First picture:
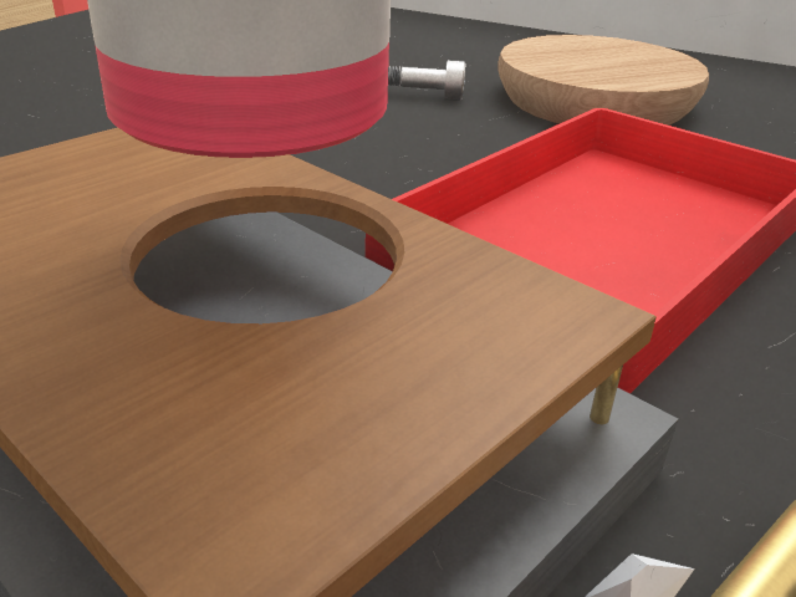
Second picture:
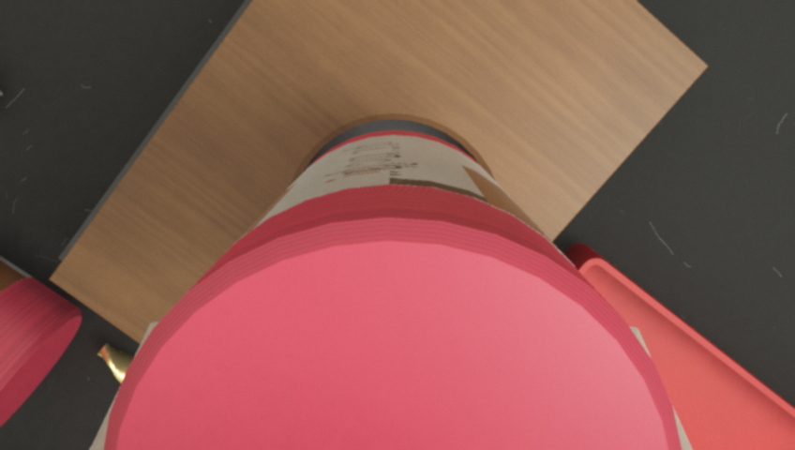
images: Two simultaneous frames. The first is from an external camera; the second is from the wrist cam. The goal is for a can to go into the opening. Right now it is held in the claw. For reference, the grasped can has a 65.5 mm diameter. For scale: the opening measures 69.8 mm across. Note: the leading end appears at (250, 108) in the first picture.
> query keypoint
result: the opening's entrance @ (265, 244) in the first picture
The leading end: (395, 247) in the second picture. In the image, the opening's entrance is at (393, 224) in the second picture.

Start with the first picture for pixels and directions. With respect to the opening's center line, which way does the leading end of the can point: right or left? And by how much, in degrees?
0°

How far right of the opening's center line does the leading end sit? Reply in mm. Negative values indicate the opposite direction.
-1.6

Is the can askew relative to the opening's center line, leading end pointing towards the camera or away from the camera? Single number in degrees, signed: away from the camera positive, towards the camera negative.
0

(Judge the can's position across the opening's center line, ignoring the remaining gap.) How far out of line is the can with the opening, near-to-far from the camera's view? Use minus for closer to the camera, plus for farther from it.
+1.2 mm
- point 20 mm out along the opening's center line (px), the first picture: (261, 174)
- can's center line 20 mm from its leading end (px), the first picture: (245, 22)
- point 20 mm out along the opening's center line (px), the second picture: (393, 239)
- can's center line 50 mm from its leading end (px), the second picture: (394, 307)
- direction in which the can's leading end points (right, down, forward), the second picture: [0.00, -0.22, 0.98]
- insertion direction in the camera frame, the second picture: [0.00, -0.22, 0.98]
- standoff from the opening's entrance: 36.6 mm
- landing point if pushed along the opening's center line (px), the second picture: (395, 219)
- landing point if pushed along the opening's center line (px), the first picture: (259, 242)

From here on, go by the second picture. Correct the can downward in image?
Yes

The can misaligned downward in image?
No
